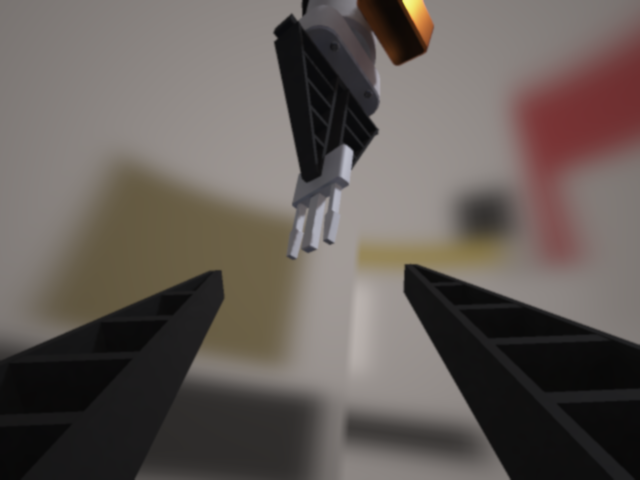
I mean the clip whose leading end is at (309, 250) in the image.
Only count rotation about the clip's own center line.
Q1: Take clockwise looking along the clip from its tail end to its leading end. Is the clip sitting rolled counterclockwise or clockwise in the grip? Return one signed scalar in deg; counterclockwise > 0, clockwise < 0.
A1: -9
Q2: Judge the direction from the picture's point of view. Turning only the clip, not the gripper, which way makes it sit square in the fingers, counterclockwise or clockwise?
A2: clockwise
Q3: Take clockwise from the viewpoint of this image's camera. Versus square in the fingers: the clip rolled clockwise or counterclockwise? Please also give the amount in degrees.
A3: 9° counterclockwise
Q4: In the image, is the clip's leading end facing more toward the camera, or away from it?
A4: toward
